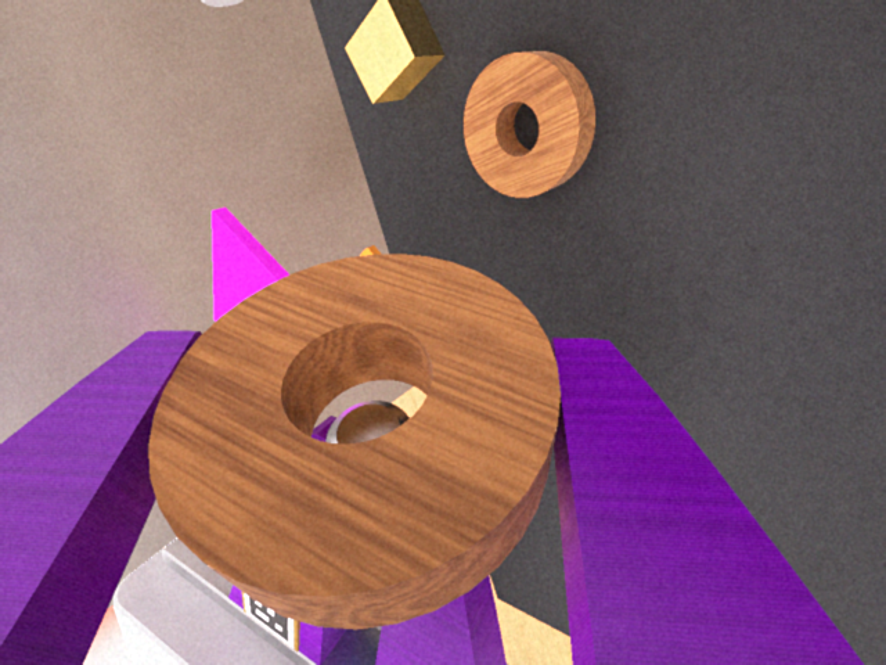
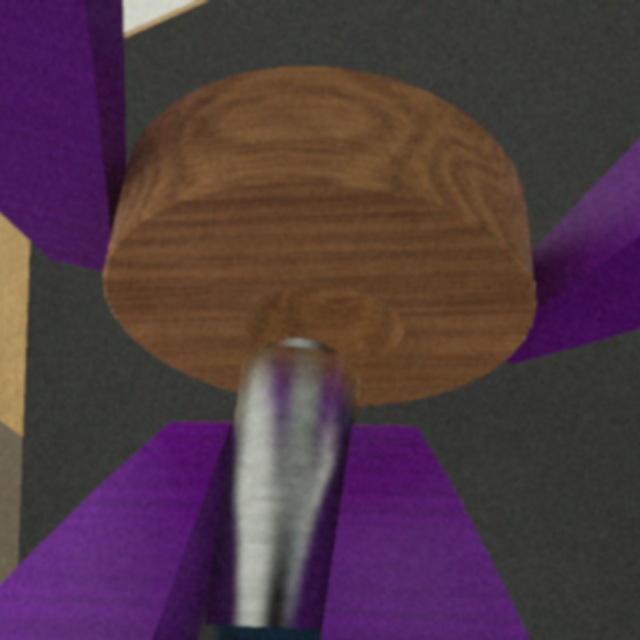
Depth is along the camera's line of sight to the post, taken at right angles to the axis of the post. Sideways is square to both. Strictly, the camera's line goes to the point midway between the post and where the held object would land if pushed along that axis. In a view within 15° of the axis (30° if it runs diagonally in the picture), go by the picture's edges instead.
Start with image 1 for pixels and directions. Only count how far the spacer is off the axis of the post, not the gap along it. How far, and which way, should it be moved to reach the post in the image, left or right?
1.0 mm left
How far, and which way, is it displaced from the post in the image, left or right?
1.0 mm right
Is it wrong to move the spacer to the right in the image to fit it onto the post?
Yes
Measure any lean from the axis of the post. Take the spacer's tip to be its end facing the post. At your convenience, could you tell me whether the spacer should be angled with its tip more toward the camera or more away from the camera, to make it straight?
Away
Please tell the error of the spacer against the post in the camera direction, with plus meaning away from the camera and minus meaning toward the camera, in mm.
-2.6 mm
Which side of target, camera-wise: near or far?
Near.
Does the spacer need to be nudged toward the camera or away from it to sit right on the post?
Away from it
